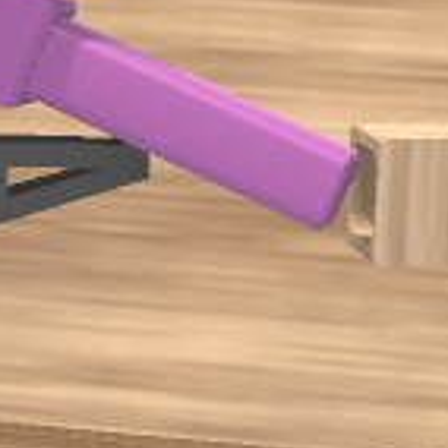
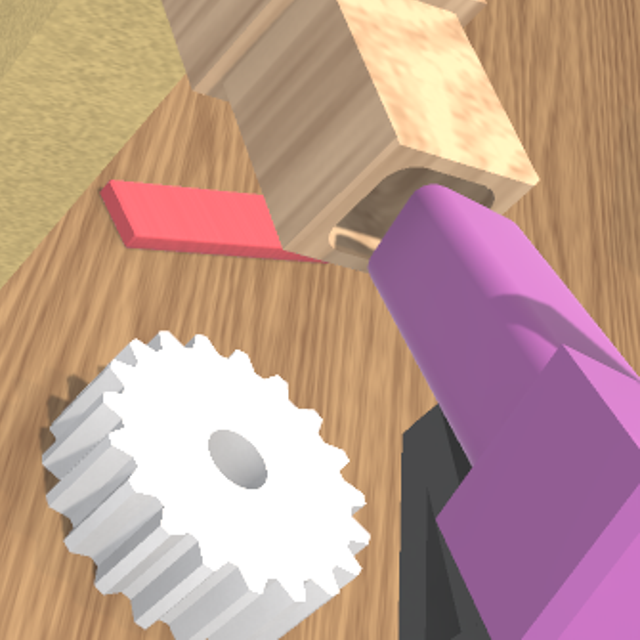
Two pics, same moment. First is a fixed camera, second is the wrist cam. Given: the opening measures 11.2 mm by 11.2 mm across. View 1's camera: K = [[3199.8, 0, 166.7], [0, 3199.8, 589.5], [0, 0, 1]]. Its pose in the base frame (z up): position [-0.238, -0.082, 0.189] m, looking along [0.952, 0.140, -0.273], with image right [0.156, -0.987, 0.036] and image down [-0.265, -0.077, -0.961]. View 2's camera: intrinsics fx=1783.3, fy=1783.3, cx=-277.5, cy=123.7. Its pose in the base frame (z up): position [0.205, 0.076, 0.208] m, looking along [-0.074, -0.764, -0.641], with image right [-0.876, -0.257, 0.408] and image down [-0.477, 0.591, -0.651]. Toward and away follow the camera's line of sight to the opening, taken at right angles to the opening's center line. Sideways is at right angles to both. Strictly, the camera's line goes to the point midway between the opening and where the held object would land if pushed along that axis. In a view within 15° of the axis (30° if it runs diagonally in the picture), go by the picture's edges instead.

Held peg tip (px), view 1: (342, 193)
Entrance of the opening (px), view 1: (362, 192)
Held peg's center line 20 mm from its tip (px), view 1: (190, 123)
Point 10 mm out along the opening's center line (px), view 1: (280, 192)
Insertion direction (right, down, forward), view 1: [0.98, -0.02, 0.19]
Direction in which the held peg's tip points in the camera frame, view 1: [0.90, 0.43, -0.08]
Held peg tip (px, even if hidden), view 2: (442, 249)
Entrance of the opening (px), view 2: (410, 219)
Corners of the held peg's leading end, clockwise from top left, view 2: (424, 184), (516, 230), (459, 314), (368, 268)
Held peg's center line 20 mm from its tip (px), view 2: (508, 349)
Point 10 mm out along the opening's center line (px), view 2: (451, 313)
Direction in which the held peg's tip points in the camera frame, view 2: [0.14, -0.29, 0.95]
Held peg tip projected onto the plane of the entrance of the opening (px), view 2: (430, 222)
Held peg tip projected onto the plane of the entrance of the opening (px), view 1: (367, 193)
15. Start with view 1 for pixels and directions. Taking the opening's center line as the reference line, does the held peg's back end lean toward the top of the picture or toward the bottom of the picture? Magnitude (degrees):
24 degrees up
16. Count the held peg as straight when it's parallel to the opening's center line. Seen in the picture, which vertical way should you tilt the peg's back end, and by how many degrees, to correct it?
Down, 24°
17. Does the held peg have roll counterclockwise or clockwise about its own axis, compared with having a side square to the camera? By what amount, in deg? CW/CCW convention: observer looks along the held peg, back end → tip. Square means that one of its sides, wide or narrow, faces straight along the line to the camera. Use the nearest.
7 degrees clockwise
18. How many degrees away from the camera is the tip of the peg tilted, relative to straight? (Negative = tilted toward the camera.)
-20°
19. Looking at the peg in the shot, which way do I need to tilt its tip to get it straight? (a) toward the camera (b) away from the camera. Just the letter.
b
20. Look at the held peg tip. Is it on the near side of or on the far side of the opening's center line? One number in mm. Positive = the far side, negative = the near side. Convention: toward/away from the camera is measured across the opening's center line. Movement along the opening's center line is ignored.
-2
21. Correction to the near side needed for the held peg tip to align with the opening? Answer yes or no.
No
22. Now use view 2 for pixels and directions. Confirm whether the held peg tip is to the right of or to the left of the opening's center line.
Right
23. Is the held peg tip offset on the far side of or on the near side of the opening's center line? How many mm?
1 mm to the far side
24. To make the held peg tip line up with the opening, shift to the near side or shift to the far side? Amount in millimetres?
1 mm to the near side
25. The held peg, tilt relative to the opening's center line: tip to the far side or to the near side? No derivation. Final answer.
Far side
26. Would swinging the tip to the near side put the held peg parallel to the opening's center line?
Yes
